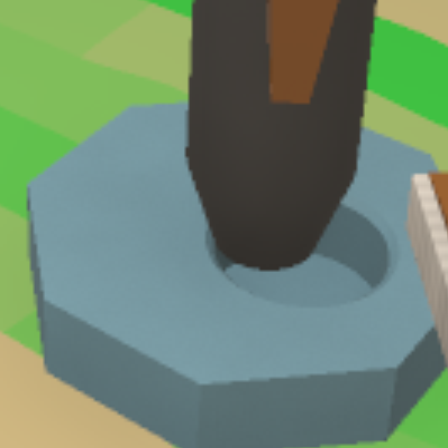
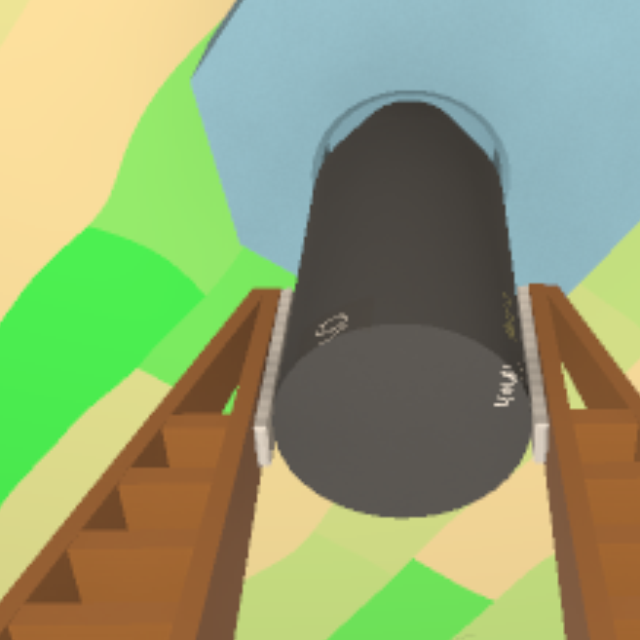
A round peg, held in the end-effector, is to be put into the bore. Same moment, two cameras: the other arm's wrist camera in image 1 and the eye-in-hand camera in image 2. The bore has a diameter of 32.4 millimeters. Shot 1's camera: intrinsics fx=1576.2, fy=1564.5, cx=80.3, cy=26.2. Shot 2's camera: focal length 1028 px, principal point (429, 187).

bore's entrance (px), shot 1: (301, 242)
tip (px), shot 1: (264, 236)
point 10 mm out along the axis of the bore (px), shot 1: (306, 199)
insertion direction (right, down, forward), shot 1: [0.00, 0.84, 0.54]
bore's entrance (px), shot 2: (411, 180)
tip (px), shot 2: (409, 149)
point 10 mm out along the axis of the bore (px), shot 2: (410, 209)
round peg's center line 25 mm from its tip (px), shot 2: (407, 226)
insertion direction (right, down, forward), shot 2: [0.00, -0.50, 0.86]
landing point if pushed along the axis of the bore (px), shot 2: (409, 146)
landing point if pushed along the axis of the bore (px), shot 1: (264, 241)
